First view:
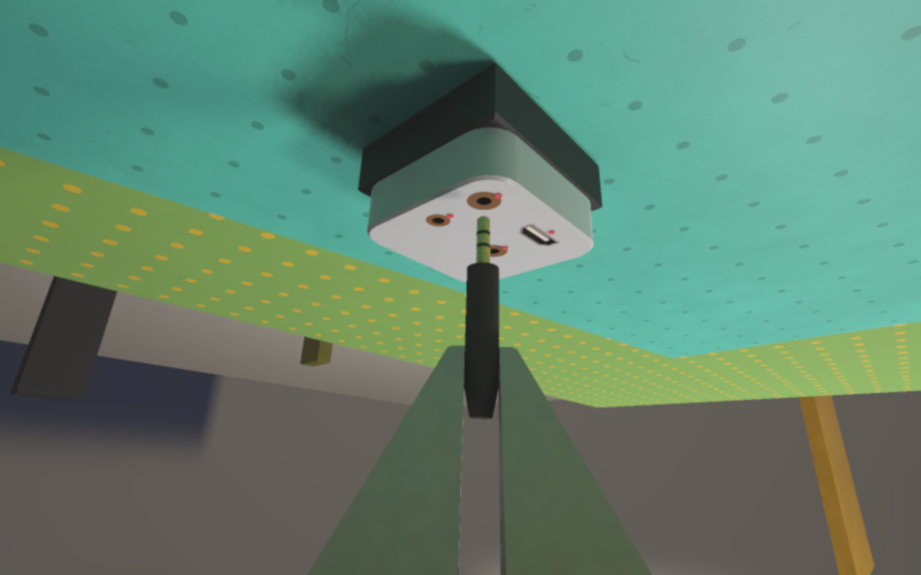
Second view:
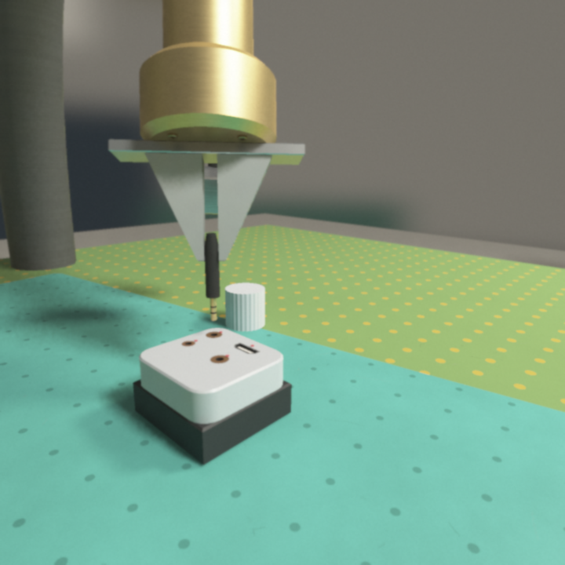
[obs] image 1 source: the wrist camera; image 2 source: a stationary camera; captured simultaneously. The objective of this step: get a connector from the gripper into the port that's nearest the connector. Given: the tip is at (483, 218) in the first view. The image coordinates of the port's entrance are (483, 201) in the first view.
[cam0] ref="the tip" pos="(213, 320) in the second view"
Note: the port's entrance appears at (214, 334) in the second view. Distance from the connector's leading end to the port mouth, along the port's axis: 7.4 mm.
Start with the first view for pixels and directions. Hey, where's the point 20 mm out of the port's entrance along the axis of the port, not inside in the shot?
(483, 269)
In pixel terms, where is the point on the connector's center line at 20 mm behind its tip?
(482, 291)
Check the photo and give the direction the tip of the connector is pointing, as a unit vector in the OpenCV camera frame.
[0.04, -0.93, 0.36]
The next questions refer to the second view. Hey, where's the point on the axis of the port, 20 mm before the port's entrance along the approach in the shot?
(213, 301)
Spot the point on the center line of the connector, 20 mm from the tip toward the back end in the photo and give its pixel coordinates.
(212, 286)
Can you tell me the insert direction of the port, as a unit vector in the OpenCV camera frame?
[-0.02, 0.96, 0.27]
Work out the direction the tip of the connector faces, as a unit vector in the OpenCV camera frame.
[-0.02, 0.96, 0.27]
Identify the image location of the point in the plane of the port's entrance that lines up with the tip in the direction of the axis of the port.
(214, 332)
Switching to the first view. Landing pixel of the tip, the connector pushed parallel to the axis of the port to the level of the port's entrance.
(483, 193)
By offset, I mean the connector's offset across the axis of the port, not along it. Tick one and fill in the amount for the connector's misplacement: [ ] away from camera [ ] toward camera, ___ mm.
Toward camera, 3.8 mm
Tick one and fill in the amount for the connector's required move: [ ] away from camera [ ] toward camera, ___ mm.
Away from camera, 3.8 mm
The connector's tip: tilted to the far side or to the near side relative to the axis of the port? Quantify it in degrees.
0°
